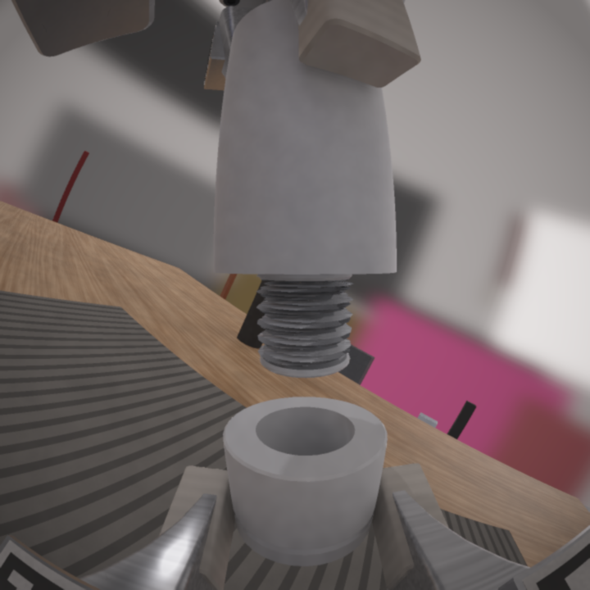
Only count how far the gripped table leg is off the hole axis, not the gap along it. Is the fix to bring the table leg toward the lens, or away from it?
Toward the lens, 4.0 mm.

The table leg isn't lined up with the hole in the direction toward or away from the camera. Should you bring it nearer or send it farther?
Nearer

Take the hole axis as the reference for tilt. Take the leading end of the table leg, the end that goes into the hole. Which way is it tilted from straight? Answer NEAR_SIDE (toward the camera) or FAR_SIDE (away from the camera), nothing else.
FAR_SIDE
